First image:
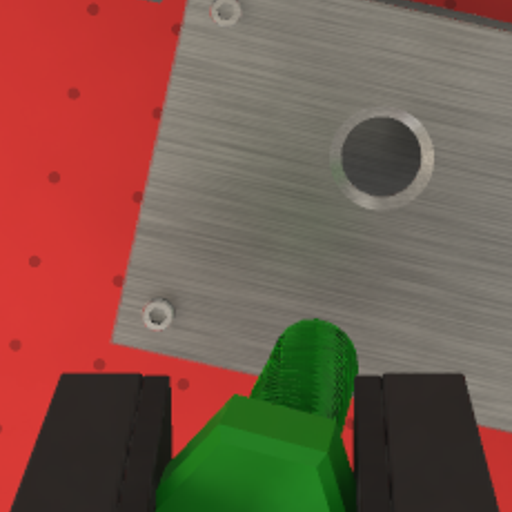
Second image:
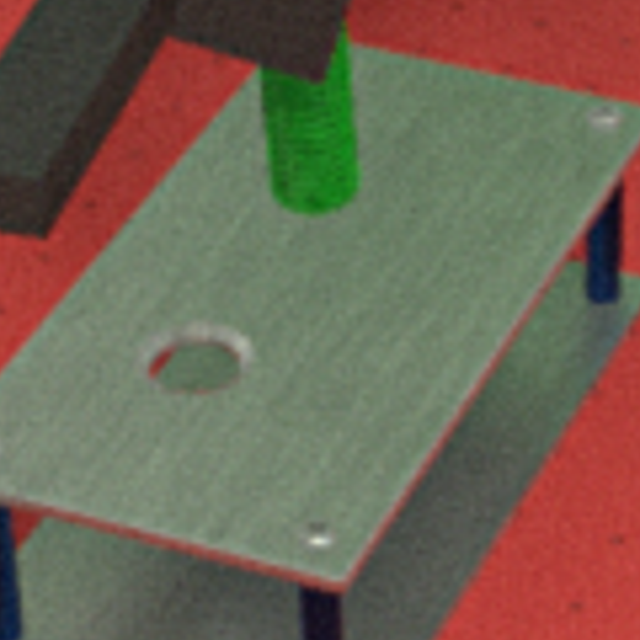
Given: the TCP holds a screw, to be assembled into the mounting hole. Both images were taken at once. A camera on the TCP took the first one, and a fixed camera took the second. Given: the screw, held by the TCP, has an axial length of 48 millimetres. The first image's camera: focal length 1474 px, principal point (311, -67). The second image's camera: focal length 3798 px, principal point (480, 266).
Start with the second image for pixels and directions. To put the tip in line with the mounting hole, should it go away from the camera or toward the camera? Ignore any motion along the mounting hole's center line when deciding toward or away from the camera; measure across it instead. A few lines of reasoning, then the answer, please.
Tip at (315, 188), mounting hole at (194, 358)
Gap along the axis ≈ 31.9 mm
Pushed straight in, it lands at (325, 419)
Its miss has a component of 68.3 px toward the camera
Scale that way ≈ 5.27 px/mm
Offset = 68.3 / 5.27 = 13.0 mm
=> Away
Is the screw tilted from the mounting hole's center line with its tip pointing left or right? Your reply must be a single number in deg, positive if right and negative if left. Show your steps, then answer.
Tip at (315, 188)
10 mm back along its center line: (309, 118)
If it were straight, that would be at (312, 111)
The difference has a component of 3.4 px left
At about 9.31 px/mm, that's 3.4 / 9.31 = 0.4 mm
Its rear end leans asin(0.4 / 10) = 2° that way, so its tip points right
=> 2
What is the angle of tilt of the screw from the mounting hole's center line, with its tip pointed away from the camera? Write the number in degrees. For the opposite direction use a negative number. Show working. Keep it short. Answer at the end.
Tip at (315, 188)
10 mm back along its center line: (309, 118)
If it were straight, that would be at (312, 111)
The difference has a component of 5.5 px toward the camera
At about 5.12 px/mm, that's 5.5 / 5.12 = 1.1 mm
Its rear end leans asin(1.1 / 10) = 6° that way, so its tip points away from the camera
=> 6
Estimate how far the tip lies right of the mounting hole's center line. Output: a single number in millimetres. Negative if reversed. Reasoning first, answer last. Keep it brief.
Tip at (315, 188), mounting hole at (194, 358)
Gap along the axis ≈ 31.9 mm
Pushed straight in, it lands at (325, 419)
Its miss has a component of 127.7 px right
Scale that way ≈ 8.69 px/mm
Offset = 127.7 / 8.69 = 14.7 mm
=> 14.7
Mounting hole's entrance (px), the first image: (381, 158)
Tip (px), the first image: (315, 361)
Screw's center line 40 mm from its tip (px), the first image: (263, 500)
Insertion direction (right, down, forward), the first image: [0.00, -0.01, 1.00]
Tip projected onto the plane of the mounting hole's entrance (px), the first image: (314, 288)
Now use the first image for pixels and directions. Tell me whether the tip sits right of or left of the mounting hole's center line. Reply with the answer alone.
Left
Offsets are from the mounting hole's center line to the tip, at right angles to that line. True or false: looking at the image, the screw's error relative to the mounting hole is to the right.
False
